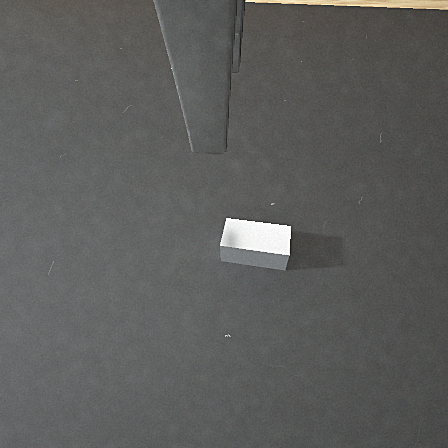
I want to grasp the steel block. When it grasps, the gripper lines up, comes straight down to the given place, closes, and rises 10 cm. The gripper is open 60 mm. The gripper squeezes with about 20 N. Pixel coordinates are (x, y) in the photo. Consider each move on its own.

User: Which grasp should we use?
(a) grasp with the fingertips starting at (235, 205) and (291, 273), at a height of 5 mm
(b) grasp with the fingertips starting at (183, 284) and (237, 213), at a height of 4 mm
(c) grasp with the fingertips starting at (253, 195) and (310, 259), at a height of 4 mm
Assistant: (a)

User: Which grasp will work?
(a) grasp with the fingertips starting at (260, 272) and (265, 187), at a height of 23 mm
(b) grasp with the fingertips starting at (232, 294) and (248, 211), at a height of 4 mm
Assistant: (b)

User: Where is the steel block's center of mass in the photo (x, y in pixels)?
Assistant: (255, 243)

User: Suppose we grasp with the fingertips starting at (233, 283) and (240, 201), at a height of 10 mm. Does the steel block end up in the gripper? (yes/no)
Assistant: yes

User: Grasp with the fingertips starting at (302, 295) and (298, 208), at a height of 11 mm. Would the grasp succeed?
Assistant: No

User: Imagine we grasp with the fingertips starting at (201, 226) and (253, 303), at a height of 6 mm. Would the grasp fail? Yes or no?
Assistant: Yes

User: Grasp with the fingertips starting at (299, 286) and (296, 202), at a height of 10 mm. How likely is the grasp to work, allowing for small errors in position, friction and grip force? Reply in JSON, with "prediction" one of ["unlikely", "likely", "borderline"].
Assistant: {"prediction": "borderline"}
